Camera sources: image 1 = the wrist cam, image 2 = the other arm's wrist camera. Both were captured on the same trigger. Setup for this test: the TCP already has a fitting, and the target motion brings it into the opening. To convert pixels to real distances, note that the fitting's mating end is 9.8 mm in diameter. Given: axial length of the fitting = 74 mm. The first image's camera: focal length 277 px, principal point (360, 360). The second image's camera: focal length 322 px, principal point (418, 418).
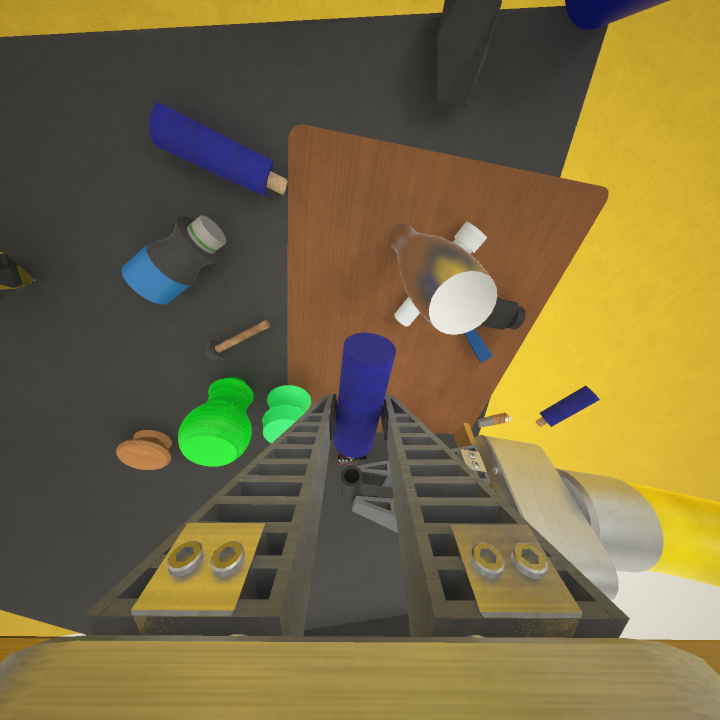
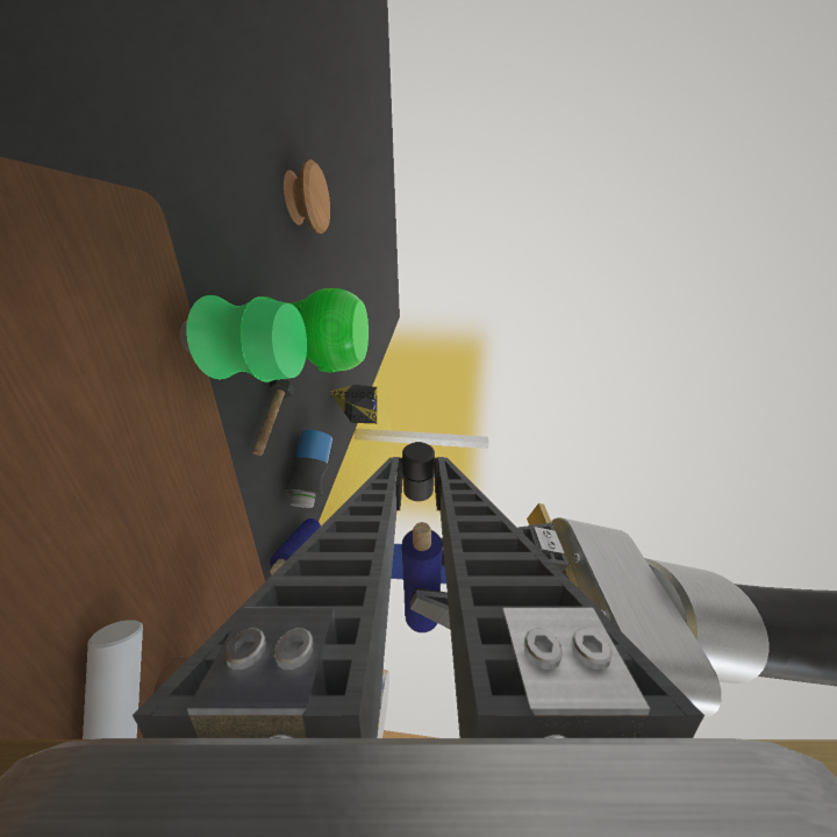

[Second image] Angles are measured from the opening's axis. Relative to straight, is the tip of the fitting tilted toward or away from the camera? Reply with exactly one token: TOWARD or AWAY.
AWAY
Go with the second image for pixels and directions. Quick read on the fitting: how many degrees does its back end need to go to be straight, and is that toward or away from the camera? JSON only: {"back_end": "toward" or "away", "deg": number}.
{"back_end": "away", "deg": 6.7}
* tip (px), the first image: (351, 452)
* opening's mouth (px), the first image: (351, 475)
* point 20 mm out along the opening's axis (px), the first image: (351, 457)
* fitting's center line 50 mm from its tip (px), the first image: (362, 389)
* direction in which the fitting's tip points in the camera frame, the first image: [-0.12, 0.79, 0.61]
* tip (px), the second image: (421, 527)
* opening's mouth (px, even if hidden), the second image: (418, 490)
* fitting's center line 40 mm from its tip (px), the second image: (422, 578)
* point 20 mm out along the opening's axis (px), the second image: (418, 517)
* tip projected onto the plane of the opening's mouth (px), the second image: (422, 489)
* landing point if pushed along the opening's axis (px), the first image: (351, 478)
